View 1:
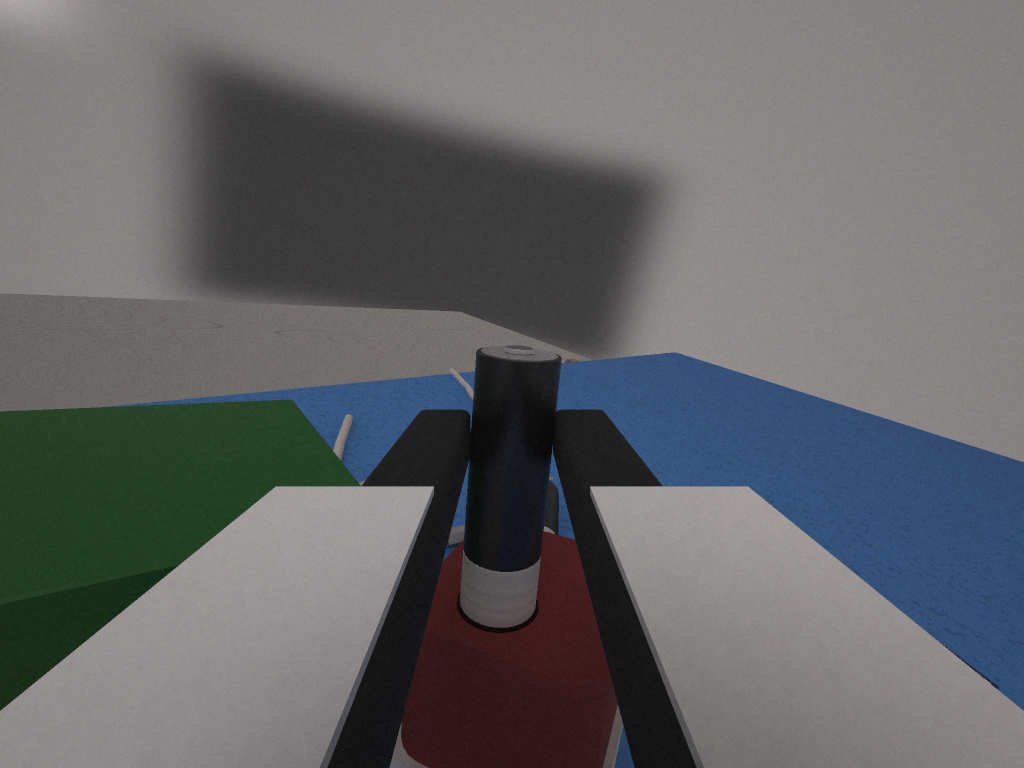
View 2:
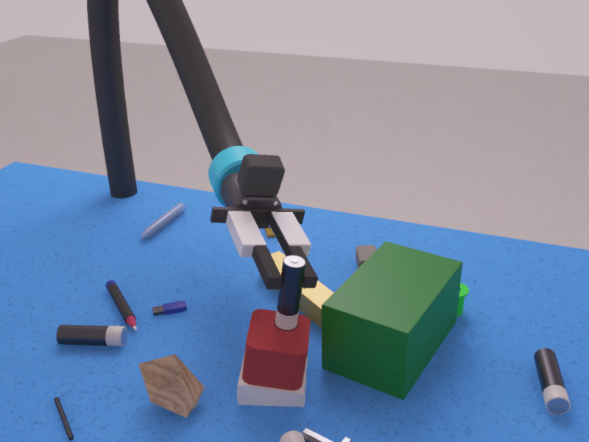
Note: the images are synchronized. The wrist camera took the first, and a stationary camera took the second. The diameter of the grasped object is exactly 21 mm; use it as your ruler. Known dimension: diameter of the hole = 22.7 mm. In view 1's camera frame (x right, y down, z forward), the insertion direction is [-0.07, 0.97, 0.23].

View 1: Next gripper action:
It's lined up and straight, so slide it straight in.
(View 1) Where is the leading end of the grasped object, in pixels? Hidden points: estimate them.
(497, 601)
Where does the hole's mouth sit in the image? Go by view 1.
(497, 603)
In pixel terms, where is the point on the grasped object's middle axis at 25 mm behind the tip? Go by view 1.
(504, 519)
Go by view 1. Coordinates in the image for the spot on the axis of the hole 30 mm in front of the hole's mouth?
(505, 503)
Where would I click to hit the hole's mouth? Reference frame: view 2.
(285, 323)
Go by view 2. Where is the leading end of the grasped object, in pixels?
(286, 323)
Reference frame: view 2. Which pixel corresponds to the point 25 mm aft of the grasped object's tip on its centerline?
(288, 301)
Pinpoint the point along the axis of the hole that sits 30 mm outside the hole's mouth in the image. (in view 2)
(289, 297)
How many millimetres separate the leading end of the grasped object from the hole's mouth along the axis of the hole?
0 mm
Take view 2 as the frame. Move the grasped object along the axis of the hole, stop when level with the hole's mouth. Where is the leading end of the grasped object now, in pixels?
(285, 323)
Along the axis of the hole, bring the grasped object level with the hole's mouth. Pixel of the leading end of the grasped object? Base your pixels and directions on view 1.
(497, 602)
